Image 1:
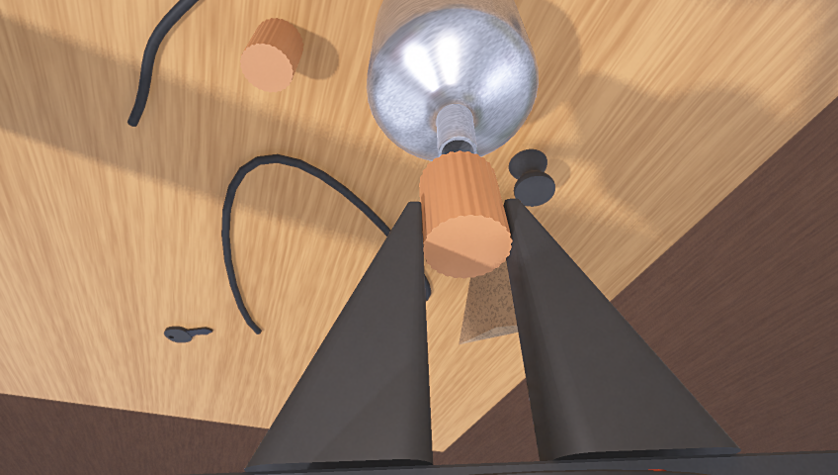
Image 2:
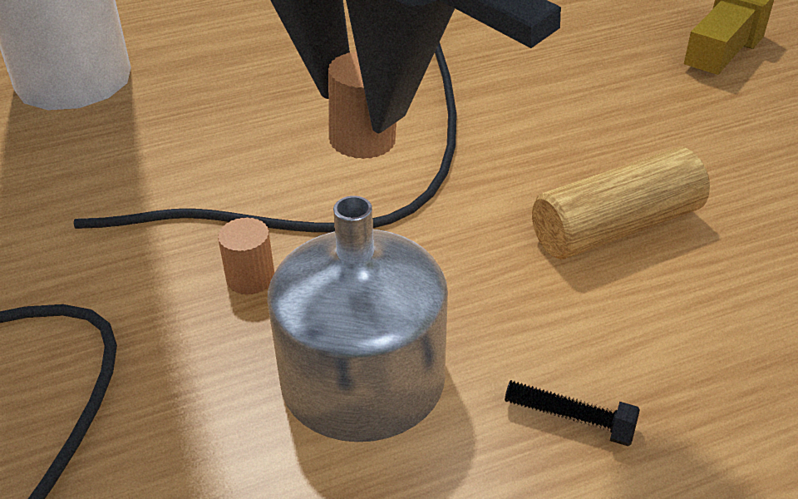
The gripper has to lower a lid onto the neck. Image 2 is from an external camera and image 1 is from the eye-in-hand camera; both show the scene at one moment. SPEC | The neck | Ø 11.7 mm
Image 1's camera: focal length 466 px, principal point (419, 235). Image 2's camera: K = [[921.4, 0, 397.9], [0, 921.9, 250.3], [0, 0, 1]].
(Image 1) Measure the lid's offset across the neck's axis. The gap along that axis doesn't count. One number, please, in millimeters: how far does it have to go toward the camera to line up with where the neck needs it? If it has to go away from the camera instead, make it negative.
-6.4 mm
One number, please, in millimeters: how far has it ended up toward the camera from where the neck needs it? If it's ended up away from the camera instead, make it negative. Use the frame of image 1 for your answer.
+6.4 mm
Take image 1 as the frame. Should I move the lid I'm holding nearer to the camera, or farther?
I should move it farther.
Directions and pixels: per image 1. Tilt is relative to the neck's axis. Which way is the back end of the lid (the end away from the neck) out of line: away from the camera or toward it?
Toward it
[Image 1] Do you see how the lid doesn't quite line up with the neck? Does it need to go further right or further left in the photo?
It needs to go further right.
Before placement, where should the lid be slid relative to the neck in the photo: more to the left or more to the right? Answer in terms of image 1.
It should be slid more to the right.
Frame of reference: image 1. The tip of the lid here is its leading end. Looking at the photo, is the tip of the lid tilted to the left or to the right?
To the left.
